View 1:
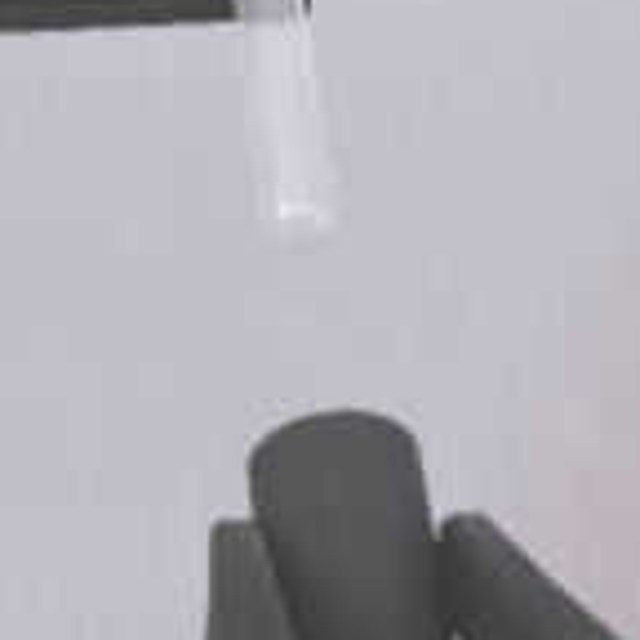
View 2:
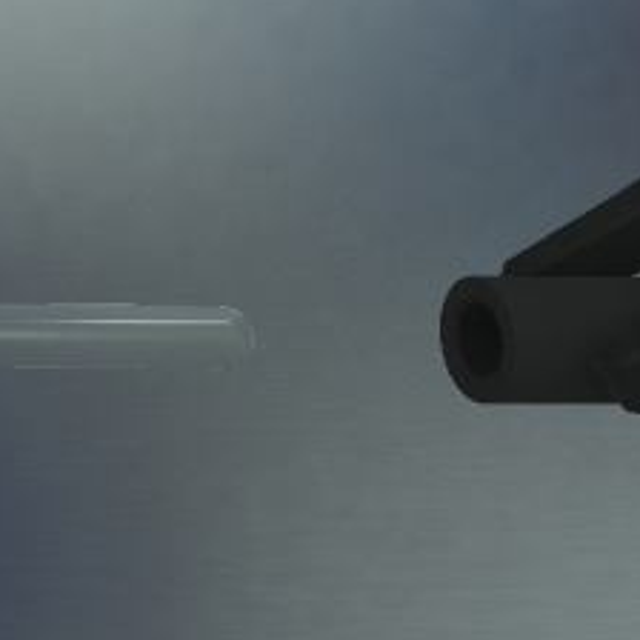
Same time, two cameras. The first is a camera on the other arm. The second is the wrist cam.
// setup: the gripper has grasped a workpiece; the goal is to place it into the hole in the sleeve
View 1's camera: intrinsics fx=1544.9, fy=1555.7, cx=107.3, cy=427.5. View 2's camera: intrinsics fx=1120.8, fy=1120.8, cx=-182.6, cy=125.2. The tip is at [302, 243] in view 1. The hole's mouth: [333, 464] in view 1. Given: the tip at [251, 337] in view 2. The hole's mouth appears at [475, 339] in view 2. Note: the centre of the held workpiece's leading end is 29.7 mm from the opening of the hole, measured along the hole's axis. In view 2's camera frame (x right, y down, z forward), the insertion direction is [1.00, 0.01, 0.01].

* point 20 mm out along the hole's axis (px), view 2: [324, 338]
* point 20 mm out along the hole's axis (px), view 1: [311, 309]
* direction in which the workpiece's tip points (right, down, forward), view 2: [1.00, 0.01, 0.01]
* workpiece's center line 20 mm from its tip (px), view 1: [285, 119]
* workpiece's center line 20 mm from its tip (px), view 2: [99, 336]
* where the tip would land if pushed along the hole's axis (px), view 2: [475, 339]
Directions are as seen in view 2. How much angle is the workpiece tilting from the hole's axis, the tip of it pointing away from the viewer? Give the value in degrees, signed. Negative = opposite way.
0
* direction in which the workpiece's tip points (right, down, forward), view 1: [0.02, 0.78, -0.62]
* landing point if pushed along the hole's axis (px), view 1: [333, 464]
